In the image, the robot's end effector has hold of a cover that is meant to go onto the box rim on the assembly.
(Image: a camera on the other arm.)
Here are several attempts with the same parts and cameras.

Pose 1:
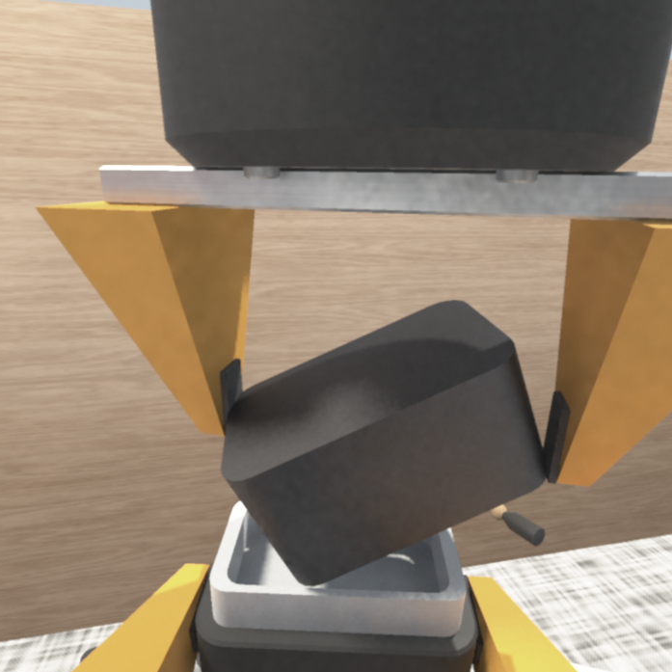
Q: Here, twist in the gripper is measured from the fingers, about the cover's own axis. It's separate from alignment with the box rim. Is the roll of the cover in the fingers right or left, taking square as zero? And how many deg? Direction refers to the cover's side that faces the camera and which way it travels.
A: Right, 23°
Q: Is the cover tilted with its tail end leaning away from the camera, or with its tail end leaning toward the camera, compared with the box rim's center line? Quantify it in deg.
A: Toward, 10°
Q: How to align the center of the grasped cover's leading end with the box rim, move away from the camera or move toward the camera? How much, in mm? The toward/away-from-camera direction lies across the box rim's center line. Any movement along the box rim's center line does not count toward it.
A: Toward, 6.3 mm
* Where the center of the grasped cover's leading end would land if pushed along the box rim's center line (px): (400, 527)
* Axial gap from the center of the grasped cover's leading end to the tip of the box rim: 11.6 mm

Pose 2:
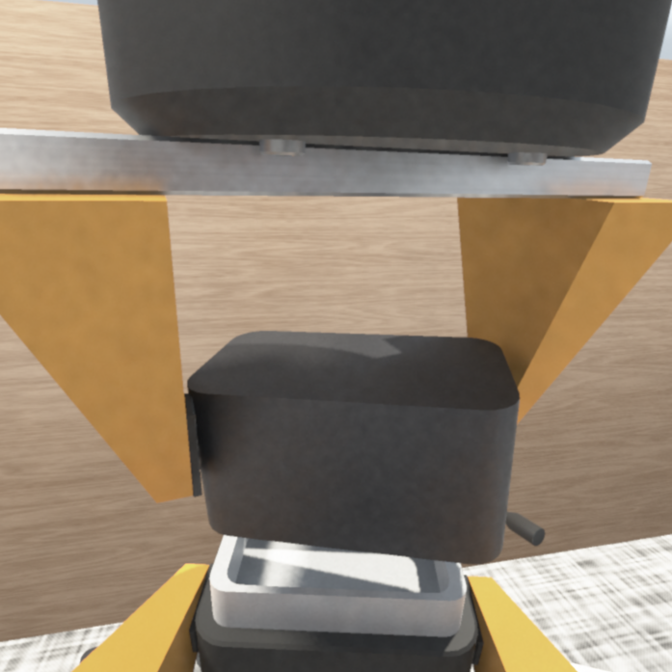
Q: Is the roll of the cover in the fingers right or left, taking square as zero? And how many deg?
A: Left, 32°
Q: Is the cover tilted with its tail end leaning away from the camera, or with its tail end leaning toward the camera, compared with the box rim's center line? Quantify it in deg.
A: 0°
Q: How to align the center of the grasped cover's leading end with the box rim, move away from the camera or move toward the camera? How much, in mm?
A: Away, 0.2 mm
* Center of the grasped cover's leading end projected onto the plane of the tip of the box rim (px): (353, 544)
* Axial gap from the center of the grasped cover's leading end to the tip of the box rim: 13.0 mm

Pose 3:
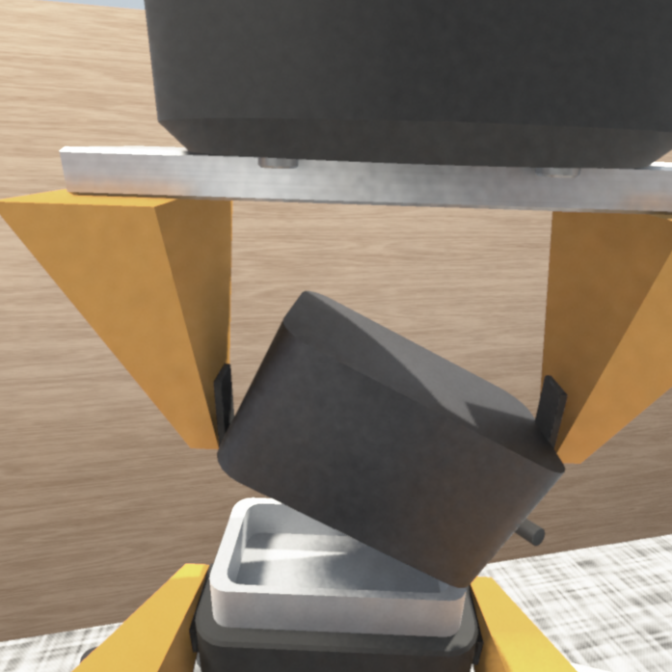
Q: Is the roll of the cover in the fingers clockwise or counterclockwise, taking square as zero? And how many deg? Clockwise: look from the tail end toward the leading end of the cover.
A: Clockwise, 4°
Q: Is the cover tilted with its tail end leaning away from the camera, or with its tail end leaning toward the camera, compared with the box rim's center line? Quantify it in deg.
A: 0°
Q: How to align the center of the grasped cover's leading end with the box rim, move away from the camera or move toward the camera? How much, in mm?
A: Toward, 2.4 mm
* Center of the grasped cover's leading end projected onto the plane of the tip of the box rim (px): (348, 534)
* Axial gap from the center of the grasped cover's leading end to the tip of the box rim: 13.5 mm
